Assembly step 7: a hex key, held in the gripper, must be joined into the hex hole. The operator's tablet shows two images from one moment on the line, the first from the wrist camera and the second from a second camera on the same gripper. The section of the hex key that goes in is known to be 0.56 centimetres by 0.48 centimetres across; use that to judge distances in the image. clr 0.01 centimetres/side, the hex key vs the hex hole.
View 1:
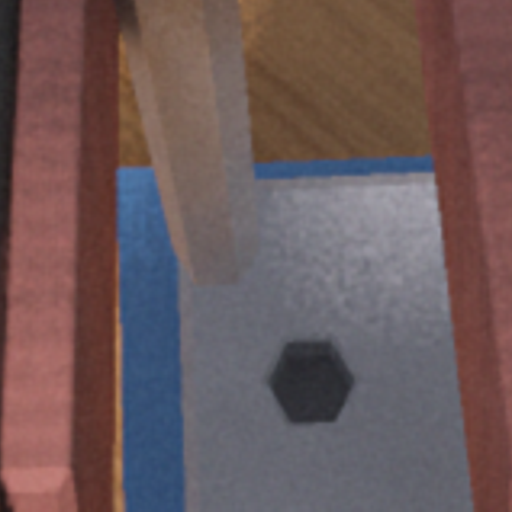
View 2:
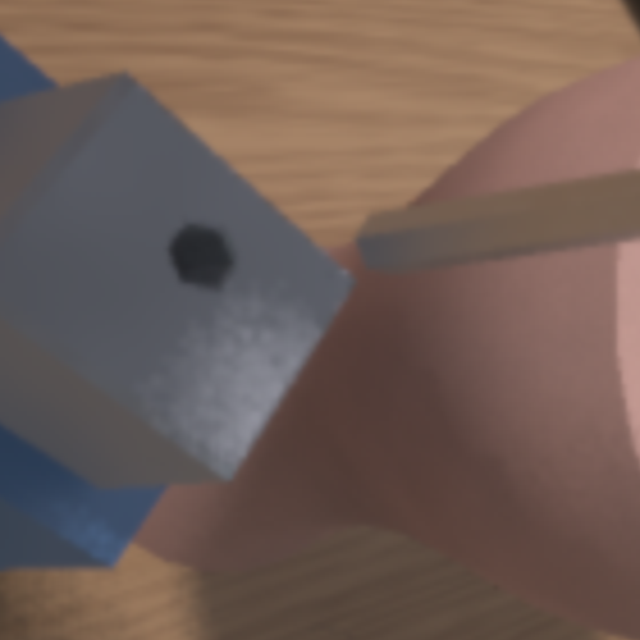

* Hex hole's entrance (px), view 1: (311, 380)
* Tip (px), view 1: (216, 247)
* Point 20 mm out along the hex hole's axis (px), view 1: (311, 329)
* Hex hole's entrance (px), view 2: (203, 255)
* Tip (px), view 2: (378, 244)
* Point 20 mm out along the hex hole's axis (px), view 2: (368, 228)
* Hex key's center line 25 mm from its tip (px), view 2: (599, 210)
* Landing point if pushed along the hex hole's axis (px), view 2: (296, 257)
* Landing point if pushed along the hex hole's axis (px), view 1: (221, 278)
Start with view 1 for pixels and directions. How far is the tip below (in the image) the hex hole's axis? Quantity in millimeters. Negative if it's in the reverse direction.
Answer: -6.5
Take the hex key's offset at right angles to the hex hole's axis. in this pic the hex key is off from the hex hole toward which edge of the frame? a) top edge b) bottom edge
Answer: a
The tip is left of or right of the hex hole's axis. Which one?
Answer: Left
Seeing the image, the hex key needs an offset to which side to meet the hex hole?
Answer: The right
